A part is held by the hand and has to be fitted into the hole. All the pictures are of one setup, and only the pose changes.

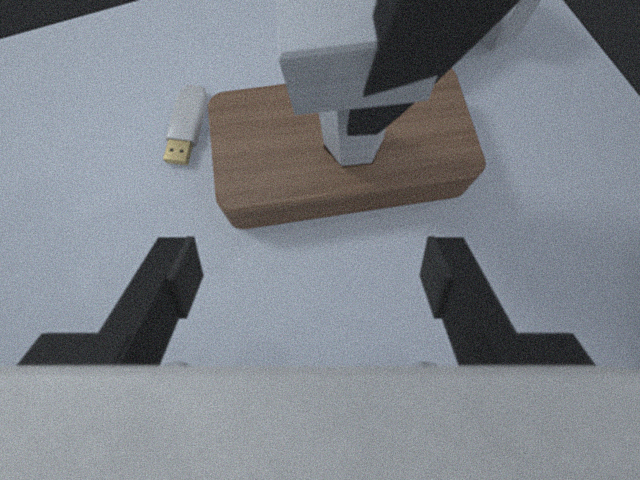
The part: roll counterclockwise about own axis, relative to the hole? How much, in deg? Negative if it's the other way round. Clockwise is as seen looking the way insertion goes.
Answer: -6

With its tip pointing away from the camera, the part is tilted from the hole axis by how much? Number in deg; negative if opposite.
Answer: 7

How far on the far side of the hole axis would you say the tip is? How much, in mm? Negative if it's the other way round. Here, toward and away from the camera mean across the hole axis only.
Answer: -2

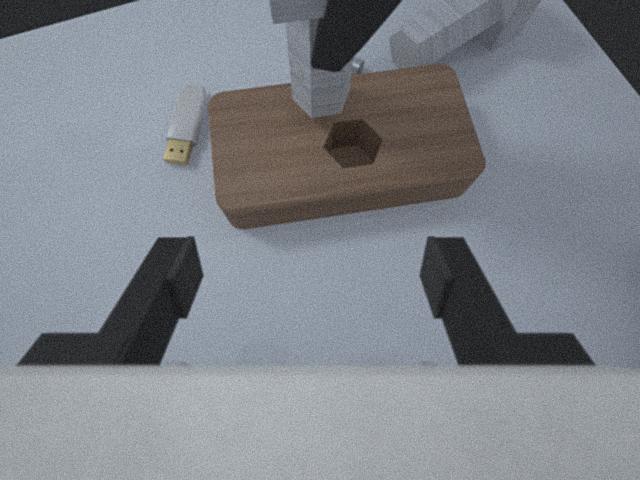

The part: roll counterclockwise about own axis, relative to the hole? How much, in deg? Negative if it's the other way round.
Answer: 1

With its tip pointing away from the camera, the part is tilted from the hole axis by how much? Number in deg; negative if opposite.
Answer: 0

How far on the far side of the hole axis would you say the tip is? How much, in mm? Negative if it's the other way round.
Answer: 20

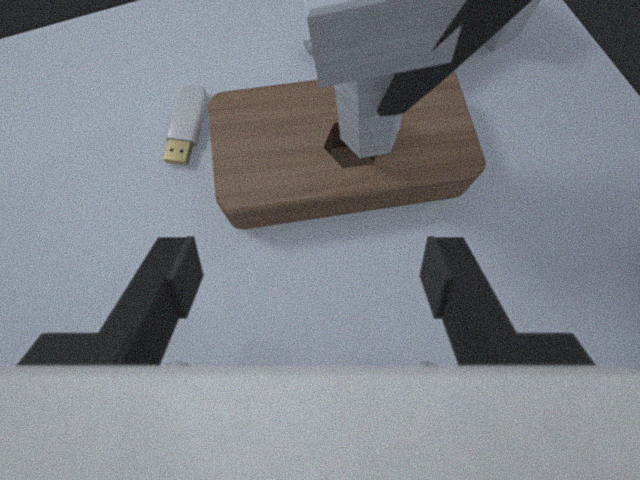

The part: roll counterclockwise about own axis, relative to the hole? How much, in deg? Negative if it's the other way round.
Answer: -2

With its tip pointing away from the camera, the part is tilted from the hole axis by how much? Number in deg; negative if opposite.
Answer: 2

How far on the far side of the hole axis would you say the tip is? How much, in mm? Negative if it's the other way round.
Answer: 3
